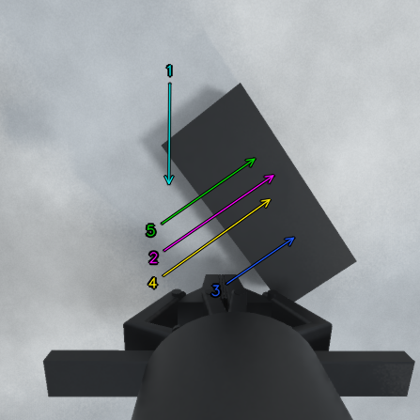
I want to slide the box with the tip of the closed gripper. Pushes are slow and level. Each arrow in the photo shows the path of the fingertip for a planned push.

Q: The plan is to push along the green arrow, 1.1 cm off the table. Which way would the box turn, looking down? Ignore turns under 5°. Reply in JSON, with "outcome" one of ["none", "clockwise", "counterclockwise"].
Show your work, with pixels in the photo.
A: The push goes from (161, 223) to (254, 159).
In the photo, it goes mostly right.
The center of mass is at (259, 202).
The push's line passes above the center of mass.
Pushing right, above the center of mass, turns it clockwise.
Answer: {"outcome": "clockwise"}
